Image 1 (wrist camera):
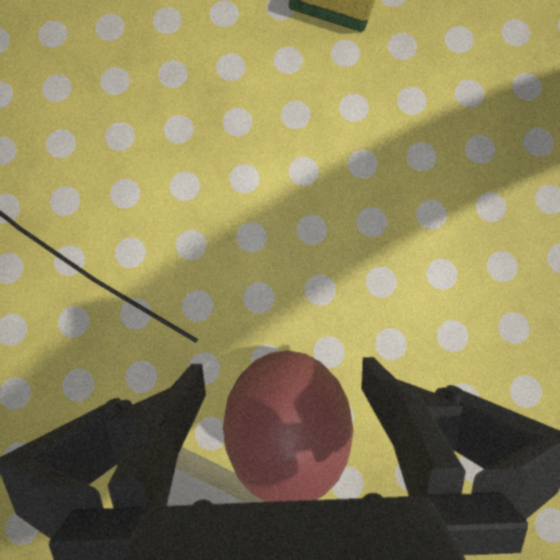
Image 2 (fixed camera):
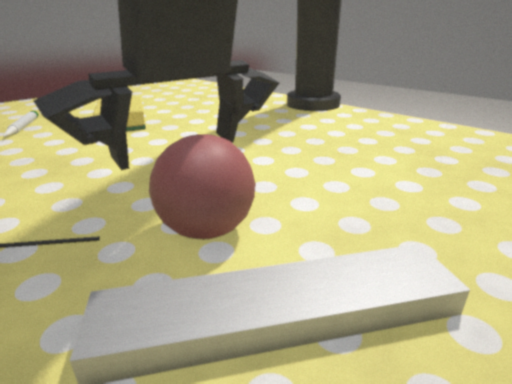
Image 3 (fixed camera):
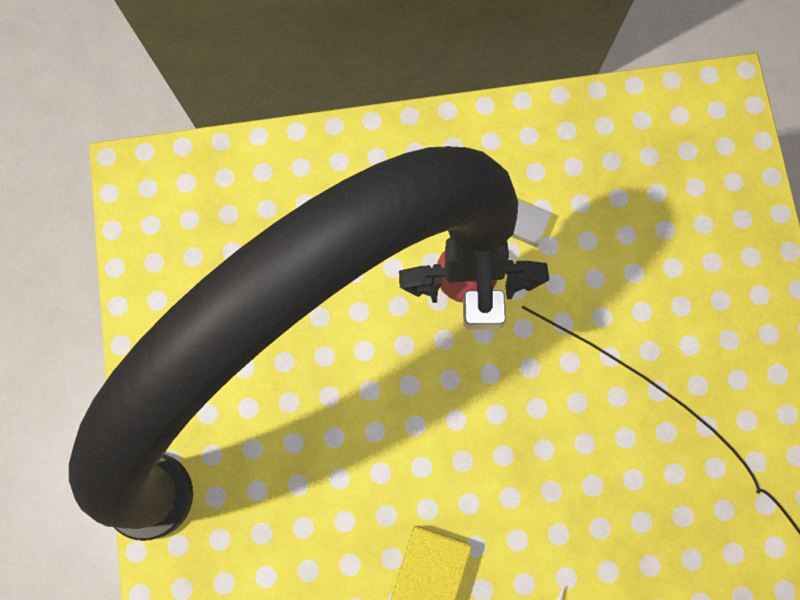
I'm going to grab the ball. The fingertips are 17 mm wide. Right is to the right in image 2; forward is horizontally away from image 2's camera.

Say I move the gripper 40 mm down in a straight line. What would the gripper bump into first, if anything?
The ball
